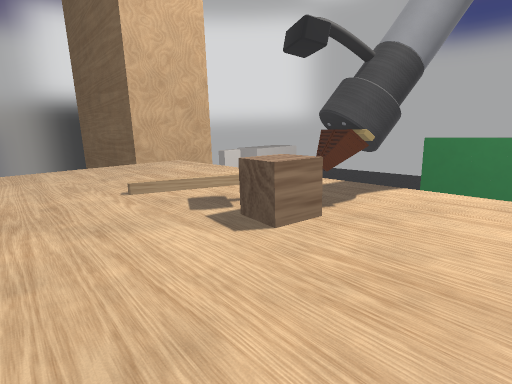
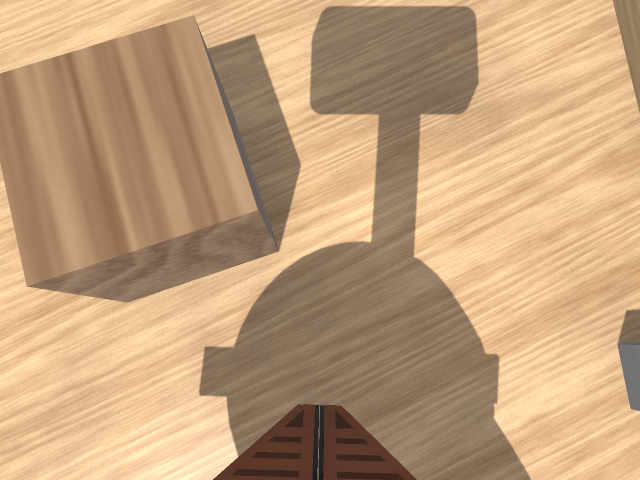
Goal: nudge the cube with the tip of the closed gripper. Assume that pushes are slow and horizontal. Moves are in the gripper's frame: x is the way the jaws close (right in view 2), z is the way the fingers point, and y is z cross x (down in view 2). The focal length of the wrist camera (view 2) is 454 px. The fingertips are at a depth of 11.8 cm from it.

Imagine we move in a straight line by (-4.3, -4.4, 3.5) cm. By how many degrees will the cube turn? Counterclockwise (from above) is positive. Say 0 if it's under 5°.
0

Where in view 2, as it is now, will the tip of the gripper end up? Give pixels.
(175, 210)

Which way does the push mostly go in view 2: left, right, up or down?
up

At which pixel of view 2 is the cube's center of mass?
(156, 179)

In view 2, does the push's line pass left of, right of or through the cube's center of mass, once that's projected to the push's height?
Through it
